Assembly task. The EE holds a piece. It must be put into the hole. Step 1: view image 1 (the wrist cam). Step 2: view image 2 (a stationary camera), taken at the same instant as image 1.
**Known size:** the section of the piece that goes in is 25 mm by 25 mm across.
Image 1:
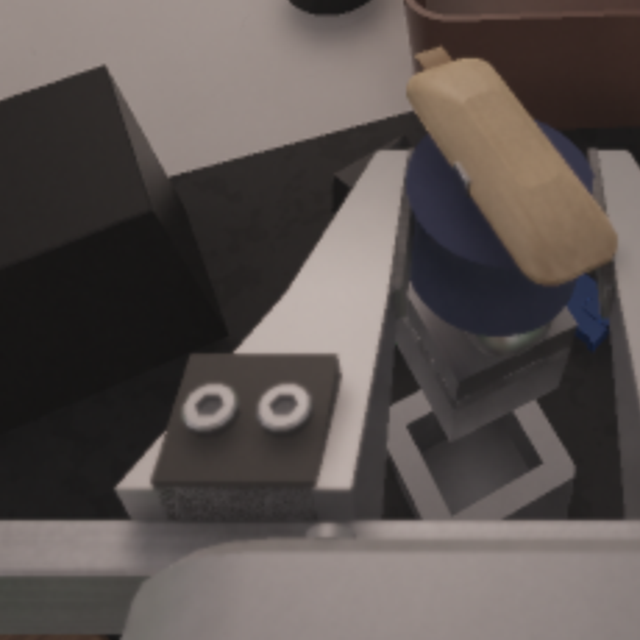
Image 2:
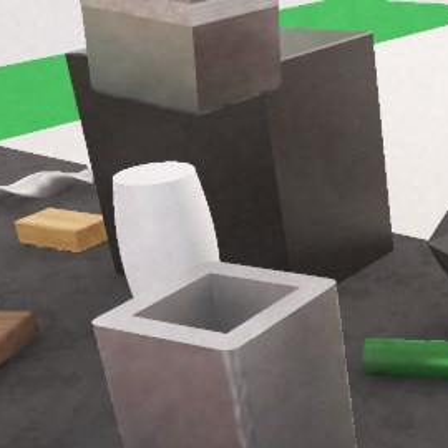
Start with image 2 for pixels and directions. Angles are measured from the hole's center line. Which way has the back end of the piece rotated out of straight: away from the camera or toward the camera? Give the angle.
Toward the camera, 4.7°
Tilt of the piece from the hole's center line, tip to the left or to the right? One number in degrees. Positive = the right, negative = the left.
-5.6
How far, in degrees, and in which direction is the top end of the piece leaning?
5.6° to the right
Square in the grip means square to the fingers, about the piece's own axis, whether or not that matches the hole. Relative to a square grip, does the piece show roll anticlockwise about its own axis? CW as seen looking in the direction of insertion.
Yes
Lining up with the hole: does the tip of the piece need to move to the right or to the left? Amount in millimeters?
2 mm left
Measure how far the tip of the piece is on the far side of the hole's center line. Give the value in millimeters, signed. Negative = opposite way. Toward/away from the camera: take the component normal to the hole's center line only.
-1
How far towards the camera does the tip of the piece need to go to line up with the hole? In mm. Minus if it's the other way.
-1
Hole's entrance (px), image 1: (473, 444)
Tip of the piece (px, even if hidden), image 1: (475, 366)
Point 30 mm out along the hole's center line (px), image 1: (468, 399)
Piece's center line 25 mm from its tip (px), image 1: (484, 304)
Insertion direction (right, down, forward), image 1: [0.02, 0.58, 0.81]
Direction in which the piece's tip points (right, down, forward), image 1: [-0.09, 0.63, 0.77]
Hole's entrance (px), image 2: (217, 301)
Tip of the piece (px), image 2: (189, 90)
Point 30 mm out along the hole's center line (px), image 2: (191, 163)
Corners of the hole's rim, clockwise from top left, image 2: (130, 315), (209, 272), (300, 287), (226, 333)
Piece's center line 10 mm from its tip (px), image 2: (185, 37)
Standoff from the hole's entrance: 44 mm
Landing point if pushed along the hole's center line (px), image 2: (227, 302)
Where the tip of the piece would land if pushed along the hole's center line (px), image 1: (482, 438)
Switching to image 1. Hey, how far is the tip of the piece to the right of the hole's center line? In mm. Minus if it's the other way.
2
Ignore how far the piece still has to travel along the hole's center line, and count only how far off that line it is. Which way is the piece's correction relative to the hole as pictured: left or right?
Left
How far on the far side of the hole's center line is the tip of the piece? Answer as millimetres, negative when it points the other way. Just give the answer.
1
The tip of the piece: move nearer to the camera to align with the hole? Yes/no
Yes
